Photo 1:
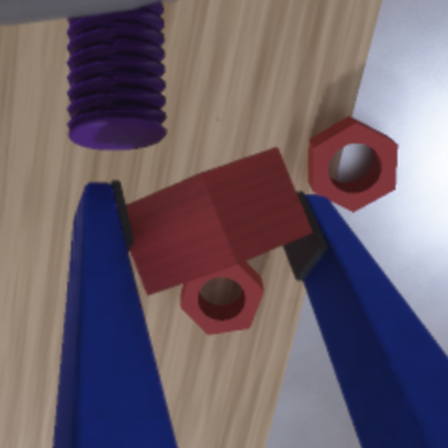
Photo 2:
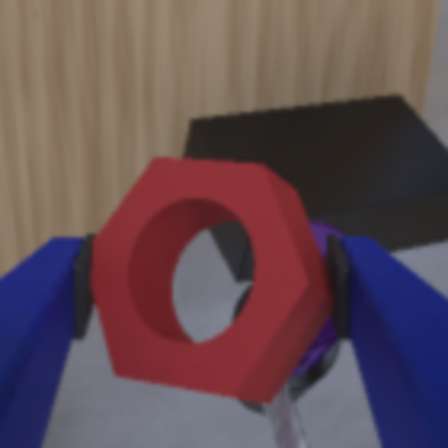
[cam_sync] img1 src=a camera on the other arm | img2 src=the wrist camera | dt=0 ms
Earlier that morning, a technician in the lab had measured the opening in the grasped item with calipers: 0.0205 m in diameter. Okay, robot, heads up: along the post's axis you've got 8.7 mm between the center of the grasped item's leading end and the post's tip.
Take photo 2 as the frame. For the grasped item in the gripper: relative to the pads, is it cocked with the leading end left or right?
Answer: Right

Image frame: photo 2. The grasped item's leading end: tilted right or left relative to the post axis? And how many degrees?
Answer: Right, 21.6 degrees

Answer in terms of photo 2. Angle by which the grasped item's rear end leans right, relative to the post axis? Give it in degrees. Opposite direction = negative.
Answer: -21.6

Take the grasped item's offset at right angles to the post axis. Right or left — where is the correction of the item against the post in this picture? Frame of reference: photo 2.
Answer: Right

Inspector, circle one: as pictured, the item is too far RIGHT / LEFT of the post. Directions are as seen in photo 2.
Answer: Left

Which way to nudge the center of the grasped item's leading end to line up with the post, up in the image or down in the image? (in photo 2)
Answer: Up

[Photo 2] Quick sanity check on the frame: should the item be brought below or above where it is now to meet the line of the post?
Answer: Above
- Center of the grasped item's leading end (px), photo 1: (191, 183)
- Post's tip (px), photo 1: (117, 138)
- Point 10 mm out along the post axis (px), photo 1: (117, 188)
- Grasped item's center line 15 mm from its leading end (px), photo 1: (219, 254)
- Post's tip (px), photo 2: (312, 278)
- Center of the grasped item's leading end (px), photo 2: (230, 285)
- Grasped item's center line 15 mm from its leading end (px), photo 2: (195, 270)
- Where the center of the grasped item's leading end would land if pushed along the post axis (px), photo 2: (229, 294)
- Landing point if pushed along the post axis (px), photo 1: (189, 140)
